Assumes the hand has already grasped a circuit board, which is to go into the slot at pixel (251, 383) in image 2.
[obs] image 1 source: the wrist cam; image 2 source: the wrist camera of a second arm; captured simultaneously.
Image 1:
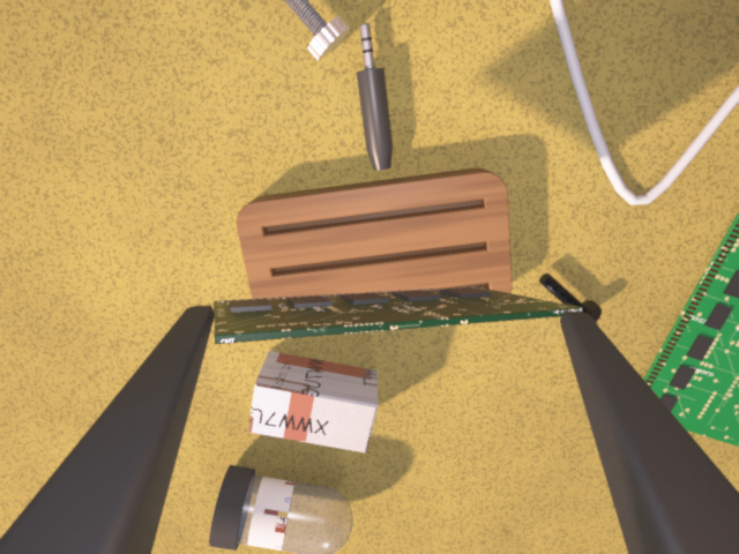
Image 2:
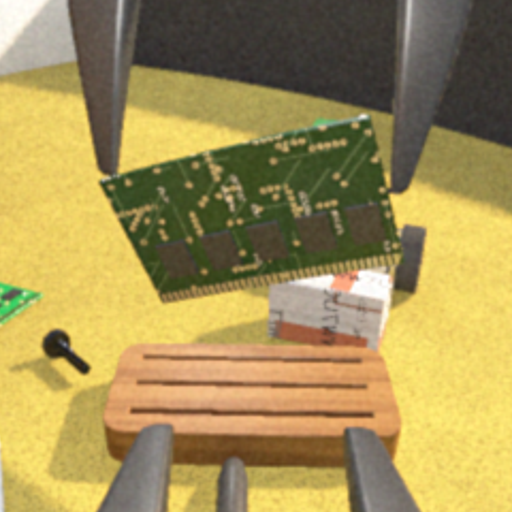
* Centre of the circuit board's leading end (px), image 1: (354, 295)
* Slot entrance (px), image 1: (378, 259)
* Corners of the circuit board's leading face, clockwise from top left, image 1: (220, 300), (469, 286), (469, 291), (220, 306)
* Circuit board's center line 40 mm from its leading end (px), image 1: (406, 318)
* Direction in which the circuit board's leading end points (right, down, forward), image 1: [-0.30, -0.08, 0.95]
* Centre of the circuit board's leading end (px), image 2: (278, 282)
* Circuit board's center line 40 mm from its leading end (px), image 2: (234, 170)
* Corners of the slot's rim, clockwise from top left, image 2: (137, 379), (365, 383), (366, 388), (136, 384)
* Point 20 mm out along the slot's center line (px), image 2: (252, 332)
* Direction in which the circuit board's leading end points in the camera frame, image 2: [0.32, 0.65, 0.68]
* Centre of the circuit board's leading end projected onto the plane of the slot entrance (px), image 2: (273, 386)
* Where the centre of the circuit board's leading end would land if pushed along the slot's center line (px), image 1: (357, 258)

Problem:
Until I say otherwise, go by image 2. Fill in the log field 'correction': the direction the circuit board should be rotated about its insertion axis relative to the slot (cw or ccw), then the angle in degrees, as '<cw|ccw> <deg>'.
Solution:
ccw 8

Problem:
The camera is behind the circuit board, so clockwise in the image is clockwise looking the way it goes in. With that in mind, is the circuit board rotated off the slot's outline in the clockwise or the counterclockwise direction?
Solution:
It's rotated off in the clockwise direction.

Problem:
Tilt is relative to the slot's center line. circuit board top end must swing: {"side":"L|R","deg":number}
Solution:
{"side":"R","deg":19}

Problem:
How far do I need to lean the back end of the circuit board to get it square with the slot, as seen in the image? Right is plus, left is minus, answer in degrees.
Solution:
19°

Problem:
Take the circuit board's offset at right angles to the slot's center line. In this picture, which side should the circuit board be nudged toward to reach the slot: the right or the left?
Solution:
It should be nudged toward the left.

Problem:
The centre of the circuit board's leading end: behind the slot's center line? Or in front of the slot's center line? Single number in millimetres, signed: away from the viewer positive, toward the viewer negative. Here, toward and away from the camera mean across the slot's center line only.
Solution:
-1

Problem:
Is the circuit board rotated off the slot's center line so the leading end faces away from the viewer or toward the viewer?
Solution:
Away

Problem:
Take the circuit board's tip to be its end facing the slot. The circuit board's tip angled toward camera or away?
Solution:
away

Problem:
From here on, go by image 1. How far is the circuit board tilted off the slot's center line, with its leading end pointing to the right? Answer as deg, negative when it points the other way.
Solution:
-17
